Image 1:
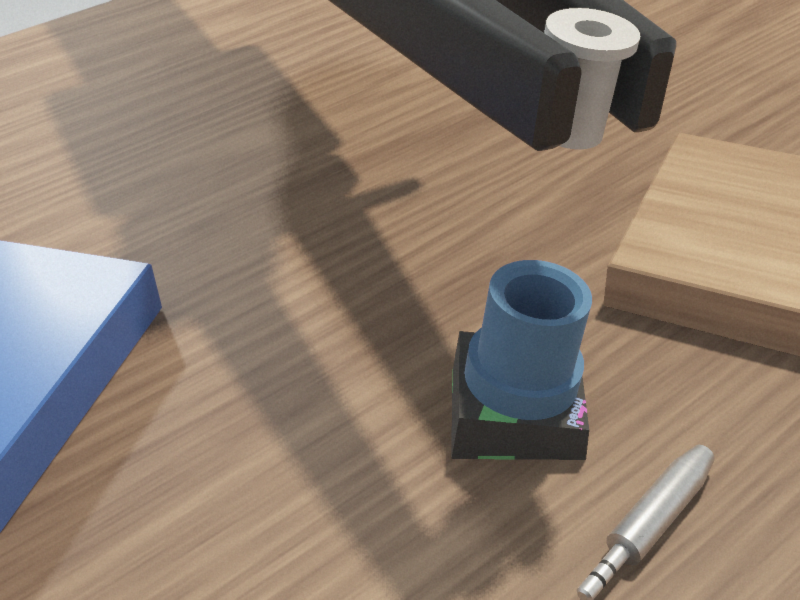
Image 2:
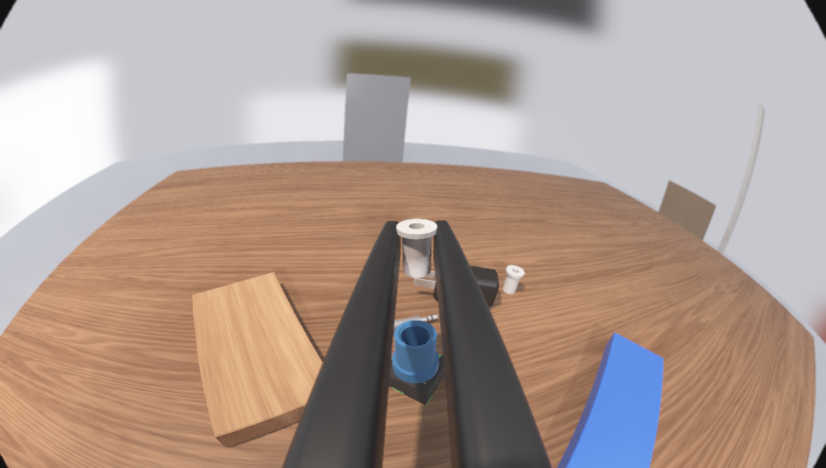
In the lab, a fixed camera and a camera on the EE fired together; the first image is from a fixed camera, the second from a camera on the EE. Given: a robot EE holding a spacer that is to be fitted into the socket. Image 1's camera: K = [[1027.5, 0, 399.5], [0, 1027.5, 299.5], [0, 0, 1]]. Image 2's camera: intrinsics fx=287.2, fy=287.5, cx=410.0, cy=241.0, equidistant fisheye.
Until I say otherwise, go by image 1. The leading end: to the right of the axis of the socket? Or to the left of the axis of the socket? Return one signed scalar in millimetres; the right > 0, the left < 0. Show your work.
Leading end at (570, 132), socket at (540, 291)
Gap along the axis ≈ 37.6 mm
Pushed straight in, it lands at (535, 290)
Its miss has a component of 5.4 px to the left
Scale that way ≈ 4.9 px/mm
Offset = 5.4 / 4.9 = 1.1 mm
So: -1.1

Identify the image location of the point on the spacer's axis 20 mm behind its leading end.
(592, 29)

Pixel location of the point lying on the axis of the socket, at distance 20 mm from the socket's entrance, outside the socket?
(558, 212)

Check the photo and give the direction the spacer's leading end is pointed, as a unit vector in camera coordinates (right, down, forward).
[-0.09, 0.76, 0.64]

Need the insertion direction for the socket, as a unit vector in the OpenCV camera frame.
[-0.08, 0.76, 0.64]

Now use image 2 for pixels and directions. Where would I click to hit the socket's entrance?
(415, 333)

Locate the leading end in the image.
(417, 270)

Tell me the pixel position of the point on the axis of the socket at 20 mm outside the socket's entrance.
(415, 302)

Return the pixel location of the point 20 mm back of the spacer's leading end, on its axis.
(416, 226)

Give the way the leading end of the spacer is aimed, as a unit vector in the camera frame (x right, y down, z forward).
[0.02, 0.91, 0.42]

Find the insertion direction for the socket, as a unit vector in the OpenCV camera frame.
[0.02, 0.91, 0.42]

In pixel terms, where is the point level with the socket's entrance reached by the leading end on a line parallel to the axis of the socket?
(417, 334)
